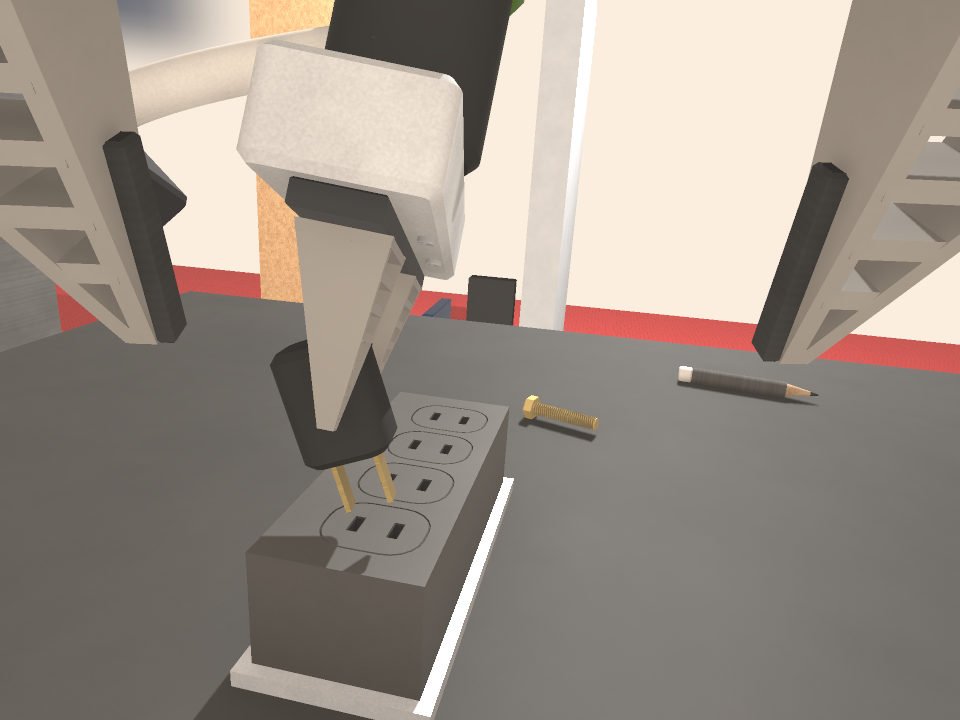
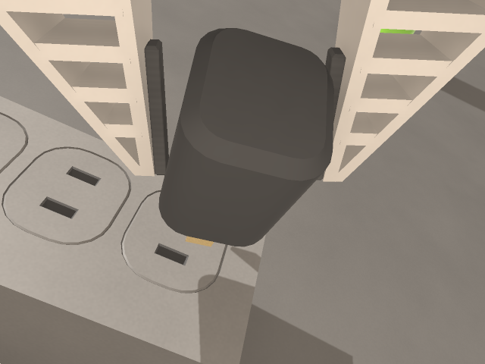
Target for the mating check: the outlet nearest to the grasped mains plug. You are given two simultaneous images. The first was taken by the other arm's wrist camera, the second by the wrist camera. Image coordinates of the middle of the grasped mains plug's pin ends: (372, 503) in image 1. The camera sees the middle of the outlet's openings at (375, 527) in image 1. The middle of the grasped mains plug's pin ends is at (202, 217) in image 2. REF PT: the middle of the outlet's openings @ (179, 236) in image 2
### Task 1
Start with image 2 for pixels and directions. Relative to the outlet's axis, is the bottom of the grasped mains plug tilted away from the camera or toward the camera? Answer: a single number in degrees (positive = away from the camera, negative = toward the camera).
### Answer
20
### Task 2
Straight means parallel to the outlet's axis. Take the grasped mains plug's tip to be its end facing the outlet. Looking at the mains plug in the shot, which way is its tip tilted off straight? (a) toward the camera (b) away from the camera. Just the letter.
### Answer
b
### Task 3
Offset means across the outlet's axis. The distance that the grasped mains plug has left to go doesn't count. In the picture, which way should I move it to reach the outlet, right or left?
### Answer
left
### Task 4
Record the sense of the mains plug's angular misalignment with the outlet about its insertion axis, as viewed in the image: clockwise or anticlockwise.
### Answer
anticlockwise
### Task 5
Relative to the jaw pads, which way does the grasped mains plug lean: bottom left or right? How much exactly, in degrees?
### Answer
left, 13°
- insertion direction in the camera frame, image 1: [-0.06, 0.95, 0.31]
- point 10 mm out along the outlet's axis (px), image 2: (190, 212)
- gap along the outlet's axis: 9.9 mm
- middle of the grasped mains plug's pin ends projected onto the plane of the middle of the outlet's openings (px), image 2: (190, 241)
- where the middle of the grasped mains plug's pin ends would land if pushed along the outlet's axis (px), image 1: (371, 533)
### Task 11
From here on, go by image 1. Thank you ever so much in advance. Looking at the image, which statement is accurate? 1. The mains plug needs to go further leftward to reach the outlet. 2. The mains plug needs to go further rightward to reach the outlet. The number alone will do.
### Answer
2
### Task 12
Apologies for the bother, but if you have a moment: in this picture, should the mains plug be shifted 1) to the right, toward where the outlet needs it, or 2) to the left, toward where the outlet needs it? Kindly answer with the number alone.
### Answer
1
